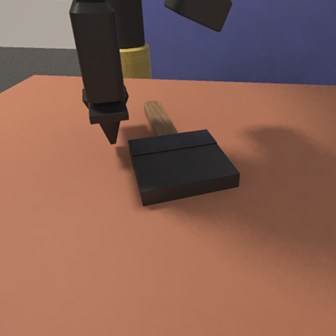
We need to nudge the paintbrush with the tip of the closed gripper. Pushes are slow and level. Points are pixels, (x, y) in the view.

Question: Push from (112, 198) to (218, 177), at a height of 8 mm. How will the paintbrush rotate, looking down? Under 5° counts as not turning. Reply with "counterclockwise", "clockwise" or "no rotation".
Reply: counterclockwise
